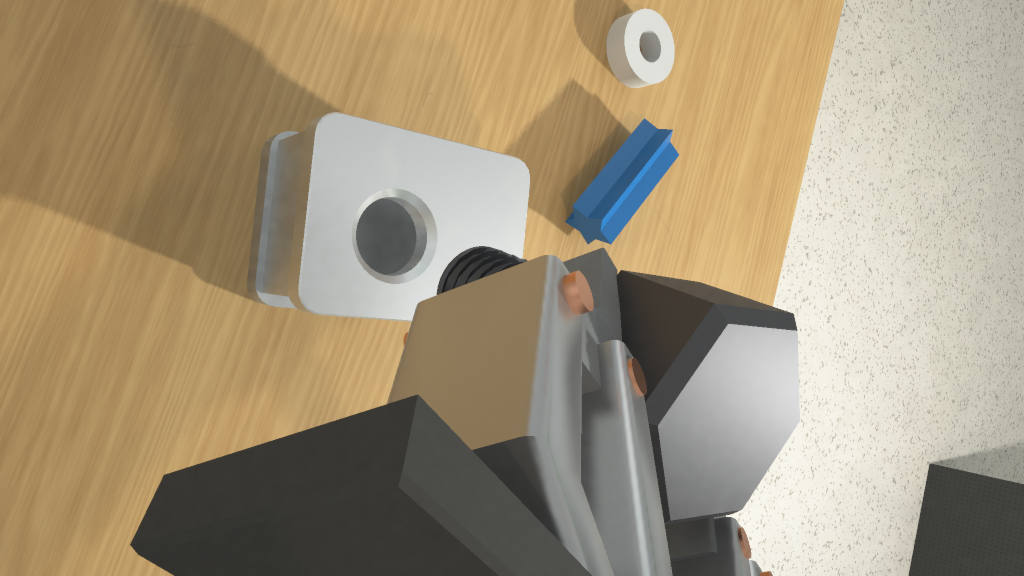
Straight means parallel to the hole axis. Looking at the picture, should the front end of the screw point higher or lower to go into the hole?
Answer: lower

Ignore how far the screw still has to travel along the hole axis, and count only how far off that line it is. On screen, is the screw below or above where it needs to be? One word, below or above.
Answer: below

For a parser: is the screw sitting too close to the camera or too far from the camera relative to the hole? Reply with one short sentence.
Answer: It is too close to the camera.
